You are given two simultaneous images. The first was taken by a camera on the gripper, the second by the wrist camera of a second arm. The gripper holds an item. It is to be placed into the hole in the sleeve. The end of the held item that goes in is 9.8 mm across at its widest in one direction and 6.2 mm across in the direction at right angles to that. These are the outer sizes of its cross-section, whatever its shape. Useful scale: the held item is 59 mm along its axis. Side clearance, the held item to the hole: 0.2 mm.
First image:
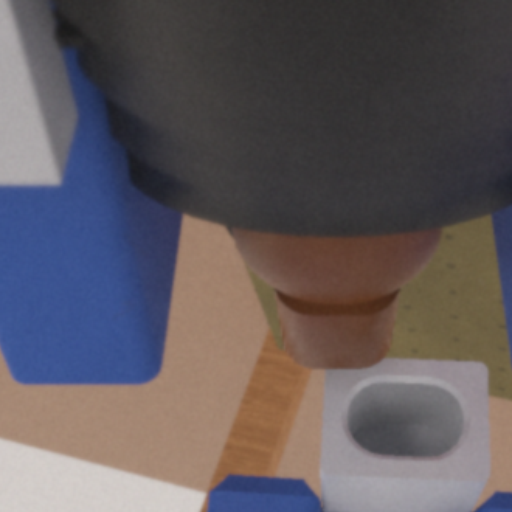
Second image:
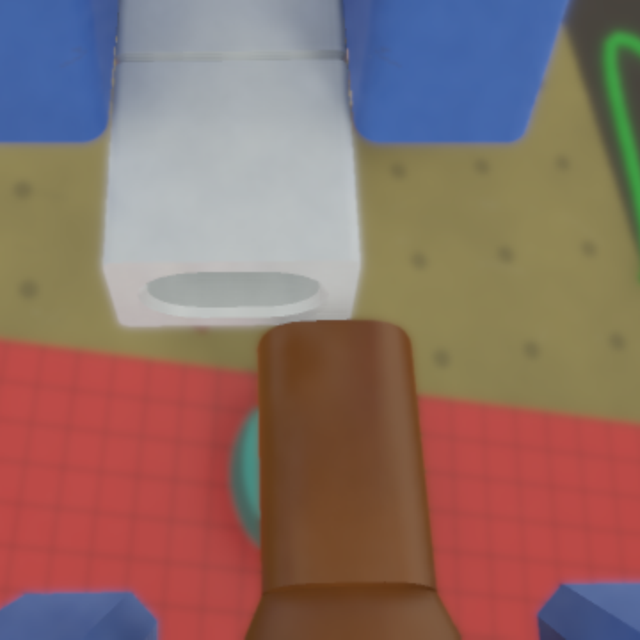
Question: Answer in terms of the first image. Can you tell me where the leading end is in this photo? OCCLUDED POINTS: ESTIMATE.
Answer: (337, 337)
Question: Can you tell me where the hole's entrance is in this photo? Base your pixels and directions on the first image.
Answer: (405, 417)
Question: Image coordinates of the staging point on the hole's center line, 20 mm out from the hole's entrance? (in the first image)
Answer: (425, 322)
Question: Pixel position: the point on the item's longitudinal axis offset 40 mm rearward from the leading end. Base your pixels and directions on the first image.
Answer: (337, 103)
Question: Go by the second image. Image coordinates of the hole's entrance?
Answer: (233, 295)
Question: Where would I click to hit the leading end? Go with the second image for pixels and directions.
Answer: (333, 339)
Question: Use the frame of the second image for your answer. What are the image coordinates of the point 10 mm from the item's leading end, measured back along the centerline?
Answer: (343, 505)
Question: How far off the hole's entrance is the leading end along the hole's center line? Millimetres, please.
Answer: 0.4 mm
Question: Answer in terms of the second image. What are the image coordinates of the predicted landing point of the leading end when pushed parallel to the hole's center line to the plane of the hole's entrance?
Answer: (333, 333)
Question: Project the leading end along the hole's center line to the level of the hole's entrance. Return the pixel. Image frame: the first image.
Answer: (337, 339)
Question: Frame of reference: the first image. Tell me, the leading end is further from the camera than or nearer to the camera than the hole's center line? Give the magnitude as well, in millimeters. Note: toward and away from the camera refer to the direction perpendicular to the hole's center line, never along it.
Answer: Further, 6.6 mm
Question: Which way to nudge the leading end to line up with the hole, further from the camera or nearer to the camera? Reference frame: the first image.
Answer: Nearer
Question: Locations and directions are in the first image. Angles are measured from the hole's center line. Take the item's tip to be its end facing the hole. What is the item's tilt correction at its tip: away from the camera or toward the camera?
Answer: The tip needs 5° toward the camera.
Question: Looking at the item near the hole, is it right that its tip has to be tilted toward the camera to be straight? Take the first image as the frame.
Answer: Yes
